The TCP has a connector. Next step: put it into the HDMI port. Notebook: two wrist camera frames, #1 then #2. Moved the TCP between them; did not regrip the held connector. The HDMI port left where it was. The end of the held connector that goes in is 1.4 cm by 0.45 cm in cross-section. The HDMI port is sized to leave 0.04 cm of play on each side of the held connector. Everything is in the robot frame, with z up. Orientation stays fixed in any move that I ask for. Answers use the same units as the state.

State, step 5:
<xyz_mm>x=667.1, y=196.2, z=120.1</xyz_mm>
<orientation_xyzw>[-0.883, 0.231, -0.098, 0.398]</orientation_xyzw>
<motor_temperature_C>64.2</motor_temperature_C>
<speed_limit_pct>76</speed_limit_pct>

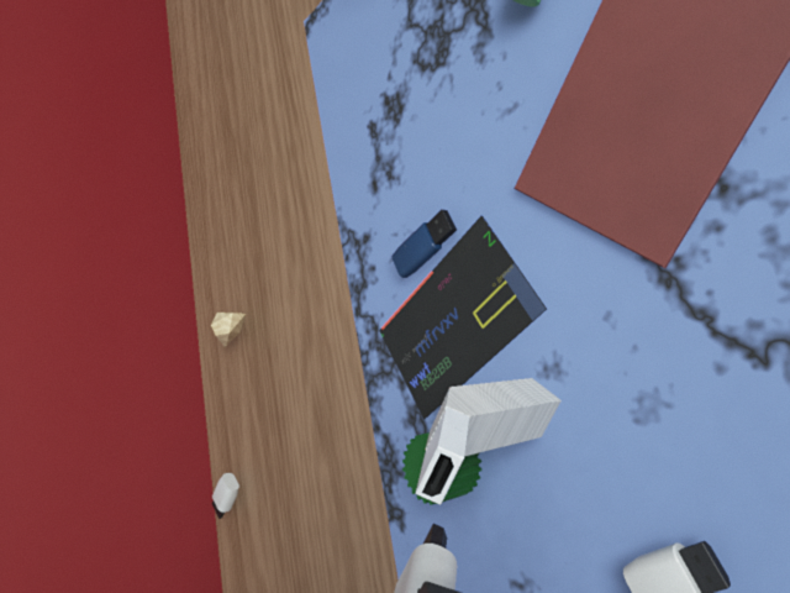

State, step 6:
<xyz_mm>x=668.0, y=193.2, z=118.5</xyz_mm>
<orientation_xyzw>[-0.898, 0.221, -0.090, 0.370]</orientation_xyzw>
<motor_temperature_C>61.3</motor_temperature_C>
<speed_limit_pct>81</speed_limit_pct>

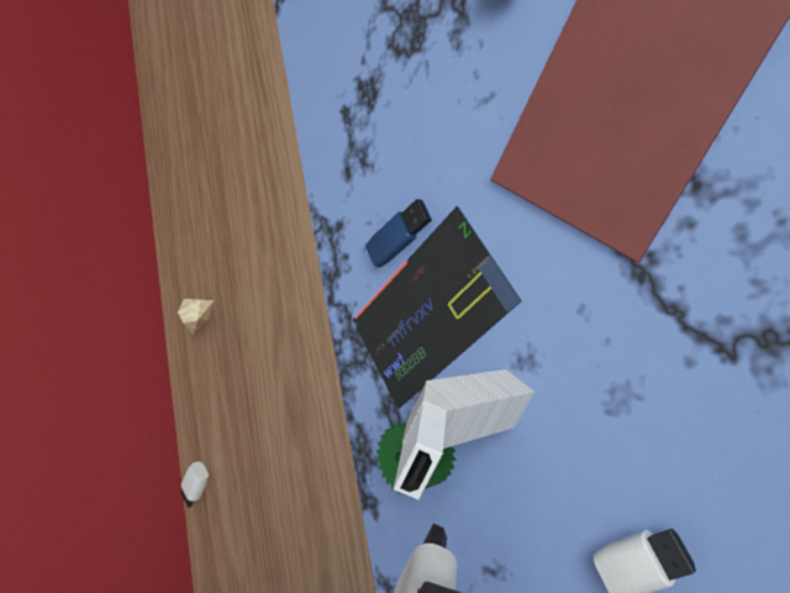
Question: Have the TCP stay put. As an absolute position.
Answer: x=668.0, y=193.2, z=118.5
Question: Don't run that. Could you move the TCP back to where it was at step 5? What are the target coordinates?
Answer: x=667.1, y=196.2, z=120.1
